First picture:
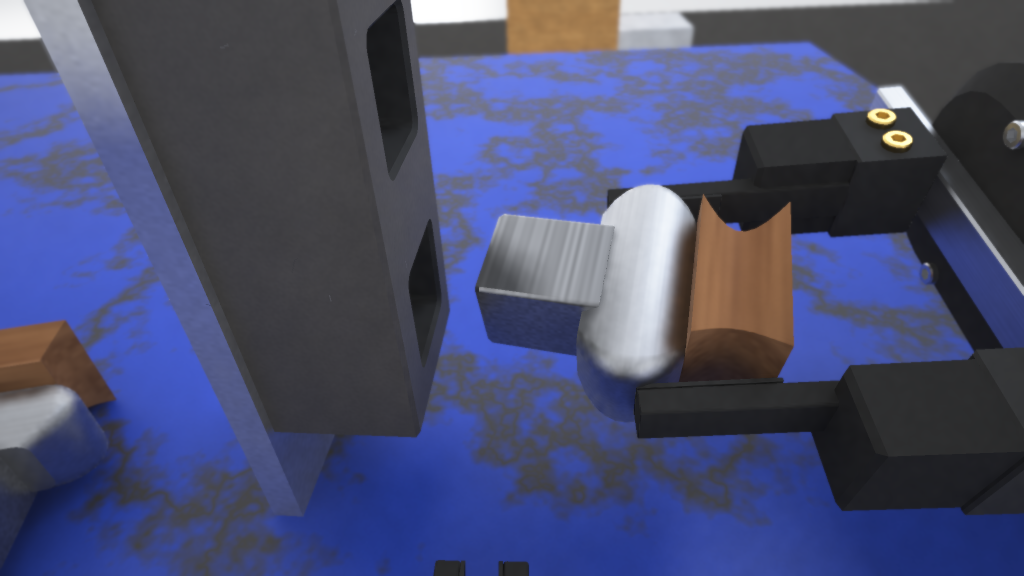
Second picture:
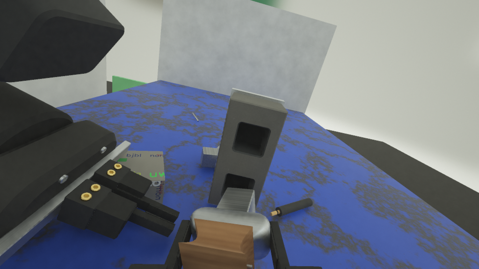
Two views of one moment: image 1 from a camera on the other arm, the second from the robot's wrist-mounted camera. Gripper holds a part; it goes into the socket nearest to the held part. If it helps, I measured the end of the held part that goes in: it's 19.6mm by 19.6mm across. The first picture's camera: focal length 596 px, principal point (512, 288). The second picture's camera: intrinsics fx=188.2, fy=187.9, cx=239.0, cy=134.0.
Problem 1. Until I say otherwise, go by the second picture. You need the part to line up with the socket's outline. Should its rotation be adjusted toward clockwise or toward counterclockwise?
It should be adjusted toward clockwise.

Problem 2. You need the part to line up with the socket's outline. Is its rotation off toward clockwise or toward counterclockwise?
It's off toward counterclockwise.

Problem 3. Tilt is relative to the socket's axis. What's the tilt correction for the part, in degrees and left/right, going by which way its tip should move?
11° left

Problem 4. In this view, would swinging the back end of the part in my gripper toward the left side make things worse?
Yes

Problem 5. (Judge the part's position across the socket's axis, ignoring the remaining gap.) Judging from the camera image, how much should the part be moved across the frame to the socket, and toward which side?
4 mm toward the left

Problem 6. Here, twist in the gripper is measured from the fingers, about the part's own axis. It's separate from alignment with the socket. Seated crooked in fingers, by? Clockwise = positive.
-5°

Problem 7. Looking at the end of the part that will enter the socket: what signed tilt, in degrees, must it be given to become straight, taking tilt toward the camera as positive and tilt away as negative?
2°
